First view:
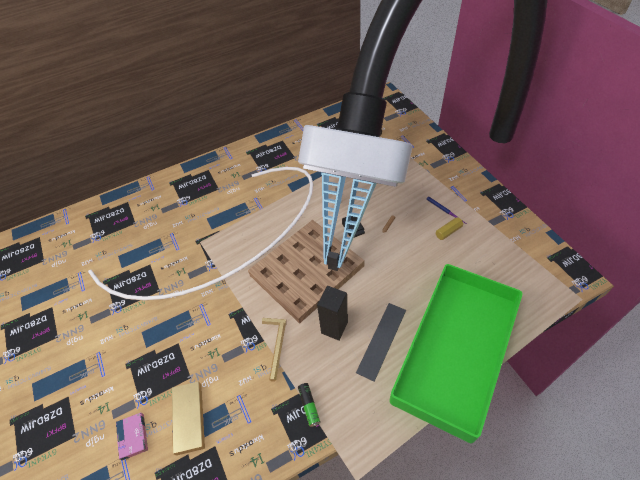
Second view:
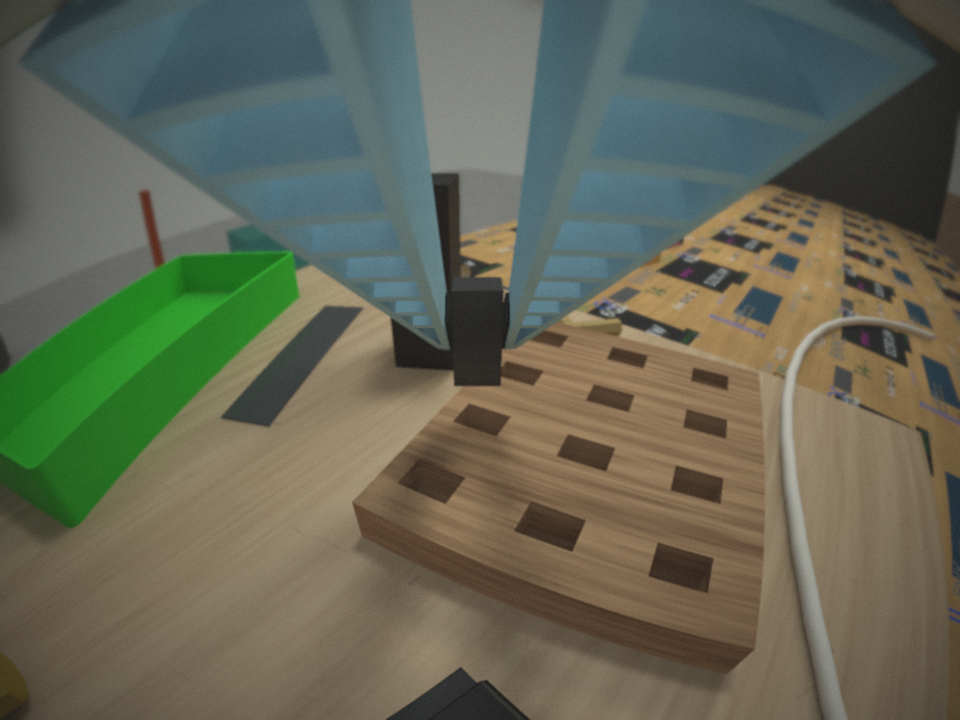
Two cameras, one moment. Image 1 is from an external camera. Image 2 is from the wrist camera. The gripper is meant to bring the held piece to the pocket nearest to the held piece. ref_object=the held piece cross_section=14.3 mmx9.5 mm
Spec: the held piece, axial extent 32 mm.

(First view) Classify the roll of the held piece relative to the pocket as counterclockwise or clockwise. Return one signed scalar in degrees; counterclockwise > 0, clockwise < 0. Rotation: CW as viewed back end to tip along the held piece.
27.5
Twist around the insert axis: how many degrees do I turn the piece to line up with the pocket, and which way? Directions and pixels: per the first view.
27.5°, clockwise
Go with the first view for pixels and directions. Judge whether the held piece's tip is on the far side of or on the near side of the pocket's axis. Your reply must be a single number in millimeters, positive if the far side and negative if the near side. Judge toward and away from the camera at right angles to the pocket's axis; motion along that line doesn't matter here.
1.7
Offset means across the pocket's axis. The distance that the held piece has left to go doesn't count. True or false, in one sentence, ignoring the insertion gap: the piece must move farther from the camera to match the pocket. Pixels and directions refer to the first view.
False, it must not move farther from the camera.
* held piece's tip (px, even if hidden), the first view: (333, 267)
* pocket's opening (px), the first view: (332, 275)
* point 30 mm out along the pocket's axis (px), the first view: (332, 264)
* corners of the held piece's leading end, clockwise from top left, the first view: (330, 263), (339, 266), (337, 271), (328, 268)
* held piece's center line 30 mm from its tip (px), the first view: (333, 255)
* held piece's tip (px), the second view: (477, 378)
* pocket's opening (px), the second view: (482, 419)
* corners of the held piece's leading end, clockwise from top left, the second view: (456, 370), (498, 370), (499, 386), (455, 386)
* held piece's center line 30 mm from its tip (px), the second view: (477, 289)
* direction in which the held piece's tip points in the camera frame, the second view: [0.00, 0.86, 0.52]
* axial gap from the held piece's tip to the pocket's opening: 18.5 mm
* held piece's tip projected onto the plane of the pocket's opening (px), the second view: (477, 423)
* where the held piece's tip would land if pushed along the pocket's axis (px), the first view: (334, 274)
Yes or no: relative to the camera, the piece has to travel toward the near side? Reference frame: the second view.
No
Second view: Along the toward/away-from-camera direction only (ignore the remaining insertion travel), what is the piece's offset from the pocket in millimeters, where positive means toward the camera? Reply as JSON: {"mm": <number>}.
{"mm": 2.5}
